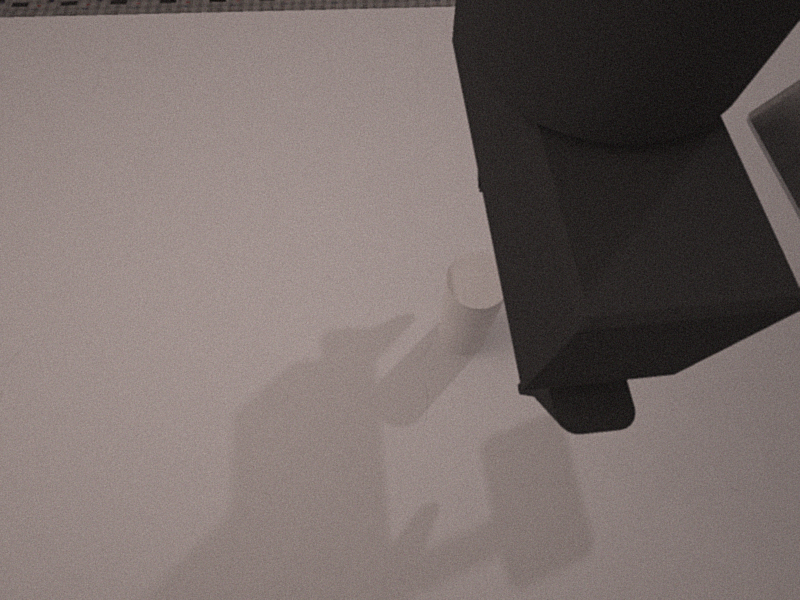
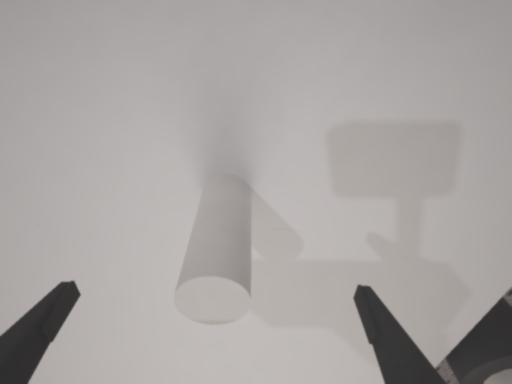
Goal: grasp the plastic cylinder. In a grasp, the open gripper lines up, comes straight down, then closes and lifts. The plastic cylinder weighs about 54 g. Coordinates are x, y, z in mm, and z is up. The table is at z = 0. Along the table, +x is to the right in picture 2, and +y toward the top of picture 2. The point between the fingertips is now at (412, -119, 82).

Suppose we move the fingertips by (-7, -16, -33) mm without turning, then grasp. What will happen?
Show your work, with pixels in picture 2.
Open fingertips: (109, 254) and (315, 257)
Their height above the table: 50 mm
Way in: clear.
The fingers overlap it by 30 mm from their tips.
Width at the pads: 31 mm
Once gripped, the pads press on it head-on.
Weight: about 54 g
Center of mass: (221, 236), 4 mm horizontally from the middle of where it's gripped
The pads can hold that.
Answer: It's held firmly, and lifts cleanly.
